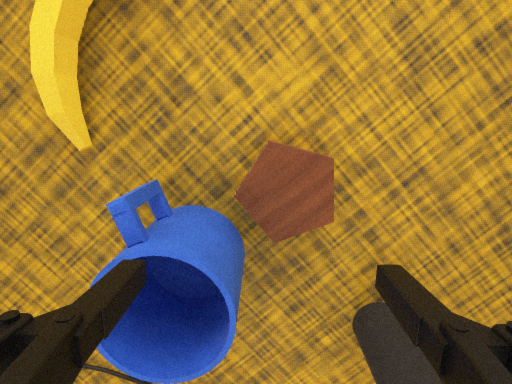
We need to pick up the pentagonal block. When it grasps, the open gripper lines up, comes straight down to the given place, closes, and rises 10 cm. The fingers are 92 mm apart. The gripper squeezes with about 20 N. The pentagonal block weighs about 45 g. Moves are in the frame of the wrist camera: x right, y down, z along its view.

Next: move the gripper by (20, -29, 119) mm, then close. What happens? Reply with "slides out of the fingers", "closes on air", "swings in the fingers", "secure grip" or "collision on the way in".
secure grip

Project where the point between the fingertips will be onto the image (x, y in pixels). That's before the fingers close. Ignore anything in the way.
(283, 196)

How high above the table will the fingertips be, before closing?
3 mm

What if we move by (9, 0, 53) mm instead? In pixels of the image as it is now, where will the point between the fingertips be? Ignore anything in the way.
(274, 248)

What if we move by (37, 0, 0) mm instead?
(352, 273)

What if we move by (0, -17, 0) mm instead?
(260, 231)

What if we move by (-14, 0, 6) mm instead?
(227, 269)
